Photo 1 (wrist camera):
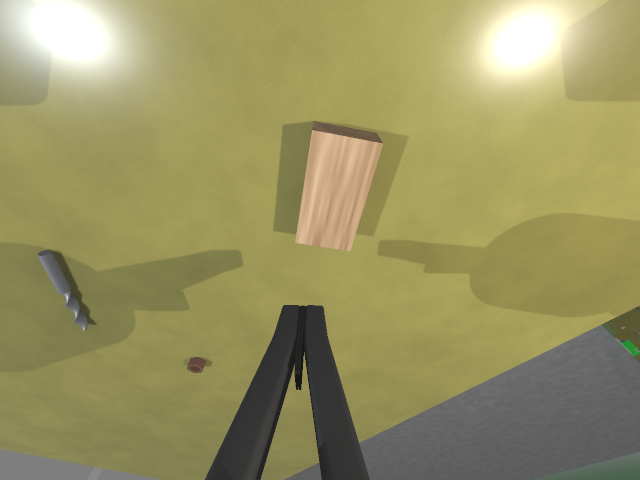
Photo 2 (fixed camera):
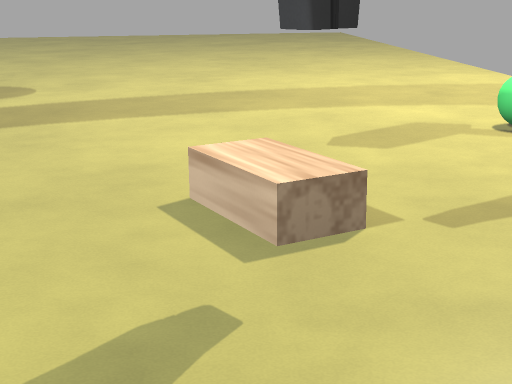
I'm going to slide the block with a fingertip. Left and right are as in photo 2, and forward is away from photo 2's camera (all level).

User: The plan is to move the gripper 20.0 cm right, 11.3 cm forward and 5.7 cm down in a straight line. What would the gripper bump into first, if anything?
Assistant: Nothing
